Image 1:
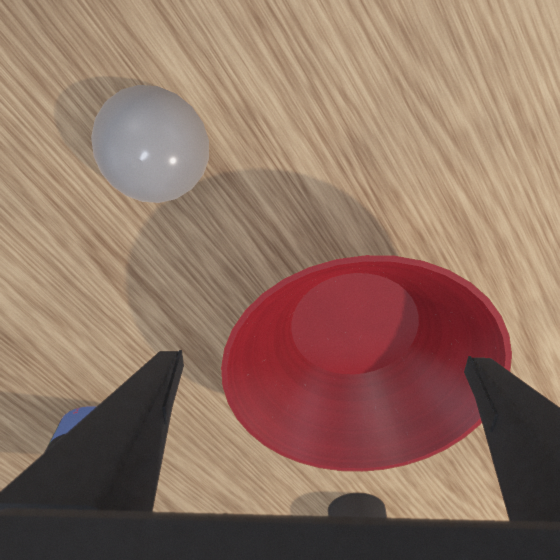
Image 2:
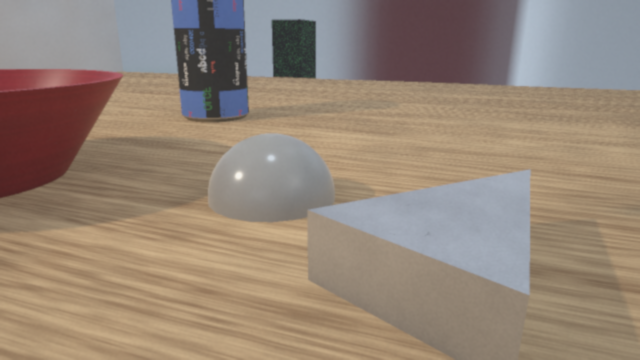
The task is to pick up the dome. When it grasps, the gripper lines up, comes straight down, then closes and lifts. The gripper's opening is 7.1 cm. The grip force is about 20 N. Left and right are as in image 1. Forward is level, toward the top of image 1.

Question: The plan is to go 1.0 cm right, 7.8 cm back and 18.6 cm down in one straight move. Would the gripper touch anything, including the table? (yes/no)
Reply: yes
